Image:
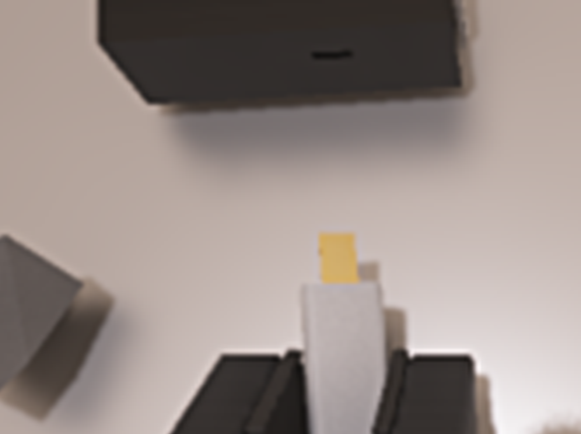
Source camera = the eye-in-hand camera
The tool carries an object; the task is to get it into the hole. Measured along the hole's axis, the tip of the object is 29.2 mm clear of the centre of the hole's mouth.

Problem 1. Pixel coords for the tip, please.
(336, 233)
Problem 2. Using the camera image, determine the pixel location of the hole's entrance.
(332, 55)
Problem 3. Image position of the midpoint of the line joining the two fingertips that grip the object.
(354, 412)
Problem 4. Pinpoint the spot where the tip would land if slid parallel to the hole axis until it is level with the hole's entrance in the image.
(331, 53)
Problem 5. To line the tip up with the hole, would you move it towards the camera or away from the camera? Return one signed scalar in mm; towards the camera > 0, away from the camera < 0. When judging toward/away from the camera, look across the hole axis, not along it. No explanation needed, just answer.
-0.5
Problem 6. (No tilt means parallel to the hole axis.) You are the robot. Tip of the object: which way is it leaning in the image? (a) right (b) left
b
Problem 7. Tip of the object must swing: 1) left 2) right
2
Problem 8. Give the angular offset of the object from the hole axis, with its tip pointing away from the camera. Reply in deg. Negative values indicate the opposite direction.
-8
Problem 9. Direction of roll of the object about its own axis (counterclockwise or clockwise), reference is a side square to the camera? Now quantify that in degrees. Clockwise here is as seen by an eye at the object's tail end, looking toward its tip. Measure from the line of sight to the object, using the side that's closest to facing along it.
Unclear from this view: probably between 33° clockwise and 9° counterclockwise. A closer look or another angle would help.
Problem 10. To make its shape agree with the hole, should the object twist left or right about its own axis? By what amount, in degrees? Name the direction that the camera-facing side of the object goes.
Unclear from this view: somewhere between 44° left and 2° left. A closer look or another angle would help.
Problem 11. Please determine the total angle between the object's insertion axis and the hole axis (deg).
8°
